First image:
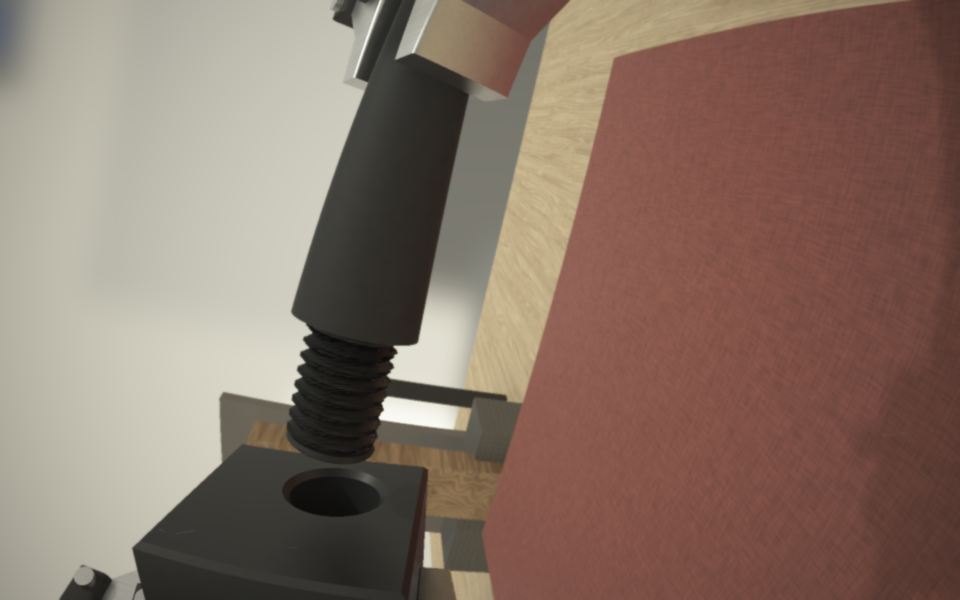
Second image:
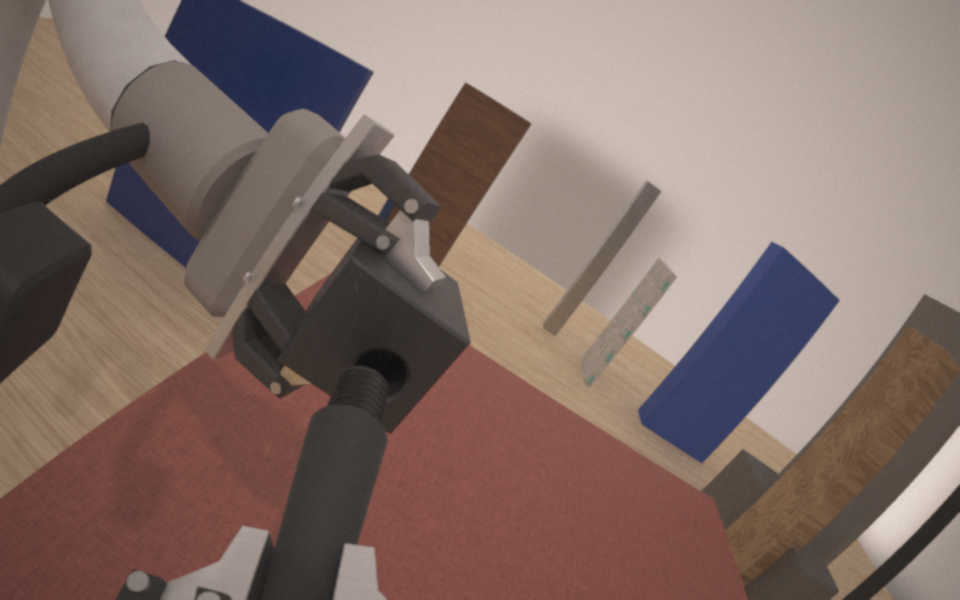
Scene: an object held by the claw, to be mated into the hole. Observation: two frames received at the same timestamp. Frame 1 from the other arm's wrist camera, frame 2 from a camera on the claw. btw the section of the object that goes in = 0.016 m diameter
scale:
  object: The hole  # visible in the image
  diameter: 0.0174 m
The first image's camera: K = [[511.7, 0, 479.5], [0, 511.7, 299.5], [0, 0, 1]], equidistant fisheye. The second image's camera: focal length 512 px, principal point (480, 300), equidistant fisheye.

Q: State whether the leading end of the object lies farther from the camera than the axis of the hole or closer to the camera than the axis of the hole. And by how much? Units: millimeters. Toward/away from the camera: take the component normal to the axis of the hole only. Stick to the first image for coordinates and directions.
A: 5 mm closer
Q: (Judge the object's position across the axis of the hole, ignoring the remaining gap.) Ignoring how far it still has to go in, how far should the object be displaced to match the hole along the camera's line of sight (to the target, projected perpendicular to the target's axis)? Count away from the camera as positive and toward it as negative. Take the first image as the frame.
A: +5 mm
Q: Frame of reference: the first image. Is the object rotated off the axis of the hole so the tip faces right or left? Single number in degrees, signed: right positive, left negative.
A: -10
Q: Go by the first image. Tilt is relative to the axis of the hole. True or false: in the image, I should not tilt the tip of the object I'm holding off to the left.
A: True
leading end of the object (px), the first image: (329, 444)
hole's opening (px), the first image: (334, 490)
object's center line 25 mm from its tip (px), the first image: (359, 304)
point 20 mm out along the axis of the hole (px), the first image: (334, 390)
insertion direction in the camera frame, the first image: [-0.08, 0.99, 0.10]
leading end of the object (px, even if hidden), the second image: (362, 386)
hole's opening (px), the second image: (379, 376)
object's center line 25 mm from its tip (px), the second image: (344, 444)
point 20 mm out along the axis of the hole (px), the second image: (374, 409)
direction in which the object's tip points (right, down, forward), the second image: [0.00, -0.47, 0.88]
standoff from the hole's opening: 12 mm
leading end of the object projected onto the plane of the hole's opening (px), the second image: (366, 368)
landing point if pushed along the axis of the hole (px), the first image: (330, 502)
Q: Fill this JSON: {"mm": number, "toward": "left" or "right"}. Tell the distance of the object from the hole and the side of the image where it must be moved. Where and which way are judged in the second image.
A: {"mm": 5, "toward": "right"}
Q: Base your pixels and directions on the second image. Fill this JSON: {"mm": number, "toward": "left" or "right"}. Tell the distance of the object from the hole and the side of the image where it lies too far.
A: {"mm": 5, "toward": "left"}
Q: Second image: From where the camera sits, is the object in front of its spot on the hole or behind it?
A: in front
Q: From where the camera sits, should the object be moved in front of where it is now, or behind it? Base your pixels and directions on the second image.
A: behind
